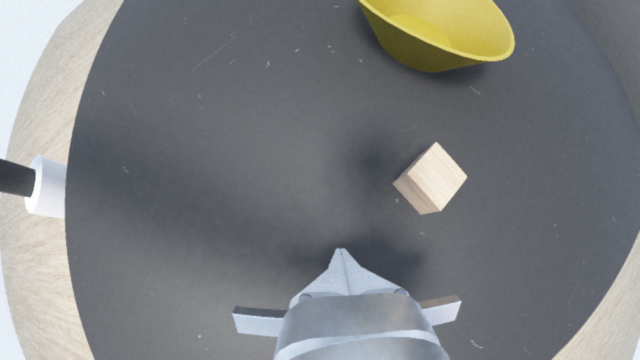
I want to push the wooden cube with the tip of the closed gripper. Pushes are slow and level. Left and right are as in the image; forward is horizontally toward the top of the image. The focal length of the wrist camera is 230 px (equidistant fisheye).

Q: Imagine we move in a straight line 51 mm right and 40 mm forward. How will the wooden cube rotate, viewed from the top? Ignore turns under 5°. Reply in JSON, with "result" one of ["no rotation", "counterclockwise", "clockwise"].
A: {"result": "no rotation"}

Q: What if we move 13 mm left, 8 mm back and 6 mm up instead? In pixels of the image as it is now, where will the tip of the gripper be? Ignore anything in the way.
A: (319, 267)
